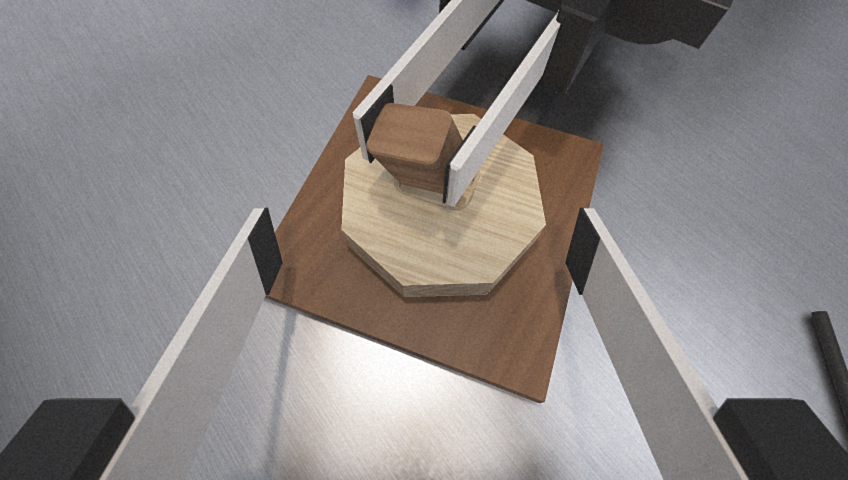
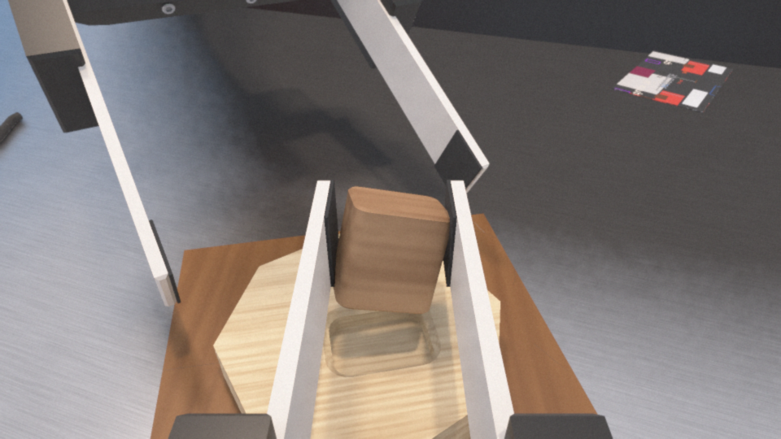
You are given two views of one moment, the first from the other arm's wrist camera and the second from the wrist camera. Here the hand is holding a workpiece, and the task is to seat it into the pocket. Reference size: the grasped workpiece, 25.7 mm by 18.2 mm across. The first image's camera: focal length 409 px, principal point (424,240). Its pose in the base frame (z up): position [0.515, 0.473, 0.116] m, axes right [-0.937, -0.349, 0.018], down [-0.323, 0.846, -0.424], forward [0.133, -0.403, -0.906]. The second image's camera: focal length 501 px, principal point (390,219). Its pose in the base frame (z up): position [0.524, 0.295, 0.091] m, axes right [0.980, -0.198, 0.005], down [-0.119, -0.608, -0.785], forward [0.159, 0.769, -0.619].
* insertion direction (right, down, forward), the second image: [-0.01, 0.79, 0.62]
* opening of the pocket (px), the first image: (437,177)
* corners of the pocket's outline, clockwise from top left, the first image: (413,147), (478,167), (462,209), (394,187)
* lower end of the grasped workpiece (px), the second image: (379,294)
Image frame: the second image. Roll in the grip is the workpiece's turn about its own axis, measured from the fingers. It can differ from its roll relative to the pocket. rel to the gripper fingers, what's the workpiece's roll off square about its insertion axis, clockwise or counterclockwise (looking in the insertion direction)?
counterclockwise
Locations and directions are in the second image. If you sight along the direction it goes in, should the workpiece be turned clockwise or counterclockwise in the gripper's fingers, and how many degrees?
Clockwise, 12 degrees
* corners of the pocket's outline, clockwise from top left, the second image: (326,314), (419,300), (438,356), (334,373)
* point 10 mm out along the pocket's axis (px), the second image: (379,310)
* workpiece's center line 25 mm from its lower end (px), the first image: (409,135)
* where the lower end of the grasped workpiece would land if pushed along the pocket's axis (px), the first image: (432,185)
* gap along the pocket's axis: 12 mm
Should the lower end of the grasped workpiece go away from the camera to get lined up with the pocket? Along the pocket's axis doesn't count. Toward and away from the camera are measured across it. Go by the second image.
no
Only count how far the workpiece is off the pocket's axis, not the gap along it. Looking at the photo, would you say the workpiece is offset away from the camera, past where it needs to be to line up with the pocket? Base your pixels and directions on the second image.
Yes
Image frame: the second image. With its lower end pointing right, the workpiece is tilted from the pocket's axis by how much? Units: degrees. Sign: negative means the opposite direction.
-12
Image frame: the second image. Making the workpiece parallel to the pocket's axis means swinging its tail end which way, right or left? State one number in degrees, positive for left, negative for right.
12
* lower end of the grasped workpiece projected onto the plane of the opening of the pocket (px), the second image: (379,322)
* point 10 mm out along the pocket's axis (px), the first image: (438,162)
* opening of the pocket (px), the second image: (380,334)
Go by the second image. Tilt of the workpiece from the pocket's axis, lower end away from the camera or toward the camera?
toward
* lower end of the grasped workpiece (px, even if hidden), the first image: (433,167)
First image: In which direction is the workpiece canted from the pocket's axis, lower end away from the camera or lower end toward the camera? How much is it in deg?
away, 11 degrees
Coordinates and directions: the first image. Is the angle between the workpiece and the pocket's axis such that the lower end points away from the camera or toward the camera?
away
